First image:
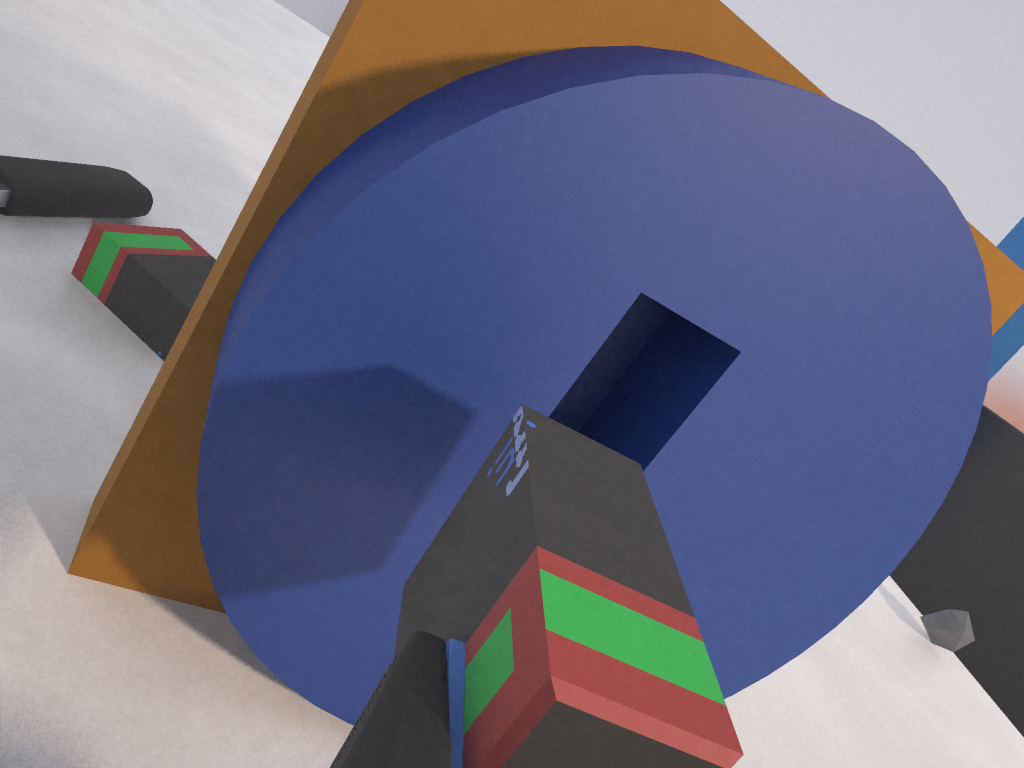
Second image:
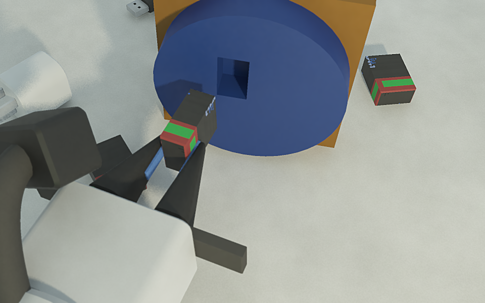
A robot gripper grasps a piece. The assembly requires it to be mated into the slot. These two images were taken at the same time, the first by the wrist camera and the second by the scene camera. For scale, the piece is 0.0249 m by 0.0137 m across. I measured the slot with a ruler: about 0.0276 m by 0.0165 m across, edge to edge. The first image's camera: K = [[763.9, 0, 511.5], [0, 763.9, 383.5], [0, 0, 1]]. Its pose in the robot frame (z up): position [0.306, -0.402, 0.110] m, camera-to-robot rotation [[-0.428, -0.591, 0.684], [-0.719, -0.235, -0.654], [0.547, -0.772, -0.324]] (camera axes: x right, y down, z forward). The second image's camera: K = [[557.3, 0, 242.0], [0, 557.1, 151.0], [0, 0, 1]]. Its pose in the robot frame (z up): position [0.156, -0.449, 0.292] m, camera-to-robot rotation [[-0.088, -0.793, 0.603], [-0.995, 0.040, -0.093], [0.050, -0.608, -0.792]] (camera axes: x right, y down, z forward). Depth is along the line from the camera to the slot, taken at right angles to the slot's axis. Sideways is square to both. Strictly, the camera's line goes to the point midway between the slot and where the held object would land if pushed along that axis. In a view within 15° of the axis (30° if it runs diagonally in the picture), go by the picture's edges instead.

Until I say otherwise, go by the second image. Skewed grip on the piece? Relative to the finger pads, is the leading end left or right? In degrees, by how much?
0°
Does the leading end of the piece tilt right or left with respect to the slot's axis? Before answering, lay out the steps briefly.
Leading end at (204, 107)
30 mm back along its center line: (179, 149)
If it were straight, that would be at (191, 152)
The difference has a component of 12.8 px left
At about 2.04 px/mm, that's 12.8 / 2.04 = 6.3 mm
Its back end leans asin(6.3 / 30) = 12° that way, so its leading end points right
=> Right
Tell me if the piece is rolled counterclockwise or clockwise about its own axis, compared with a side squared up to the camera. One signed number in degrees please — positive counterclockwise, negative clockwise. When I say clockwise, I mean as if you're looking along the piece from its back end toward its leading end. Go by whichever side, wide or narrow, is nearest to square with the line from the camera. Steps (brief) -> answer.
Across its leading end, its midline runs from (194, 104) to (215, 111)
Square to the camera, that would run from (194, 101) to (214, 113)
So it's rolled about 23° counterclockwise
=> 23
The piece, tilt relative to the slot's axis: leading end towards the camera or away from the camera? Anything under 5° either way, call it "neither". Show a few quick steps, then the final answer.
Leading end at (204, 107)
30 mm back along its center line: (179, 149)
If it were straight, that would be at (191, 152)
The difference has a component of 2.0 px away from the camera
At about 1.19 px/mm, that's 2.0 / 1.19 = 1.7 mm
Its back end leans asin(1.7 / 30) = 3° that way, so its leading end points towards the camera
=> neither
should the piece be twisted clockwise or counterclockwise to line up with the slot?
clockwise
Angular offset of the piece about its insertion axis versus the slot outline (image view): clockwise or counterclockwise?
counterclockwise
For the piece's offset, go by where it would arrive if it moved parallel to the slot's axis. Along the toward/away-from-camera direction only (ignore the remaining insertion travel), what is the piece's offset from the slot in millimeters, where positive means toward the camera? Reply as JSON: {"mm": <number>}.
{"mm": -13.0}
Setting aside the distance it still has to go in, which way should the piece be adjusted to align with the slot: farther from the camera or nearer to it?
Nearer
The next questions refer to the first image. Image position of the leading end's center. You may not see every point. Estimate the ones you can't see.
(517, 521)
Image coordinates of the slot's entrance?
(622, 414)
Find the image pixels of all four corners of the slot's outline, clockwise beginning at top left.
(641, 292), (741, 351), (606, 516), (504, 475)
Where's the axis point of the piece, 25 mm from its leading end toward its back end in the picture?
(531, 719)
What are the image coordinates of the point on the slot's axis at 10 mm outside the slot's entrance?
(653, 463)
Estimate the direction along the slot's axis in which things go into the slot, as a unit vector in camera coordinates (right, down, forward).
[-0.23, -0.51, 0.83]
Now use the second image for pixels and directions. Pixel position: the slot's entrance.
(232, 79)
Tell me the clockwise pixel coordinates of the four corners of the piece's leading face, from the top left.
(192, 89), (214, 95), (216, 125), (195, 119)
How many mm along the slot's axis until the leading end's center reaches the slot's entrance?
13.0 mm
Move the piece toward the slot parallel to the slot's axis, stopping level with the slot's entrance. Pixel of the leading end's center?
(210, 90)
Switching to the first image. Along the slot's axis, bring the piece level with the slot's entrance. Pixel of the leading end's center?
(492, 449)
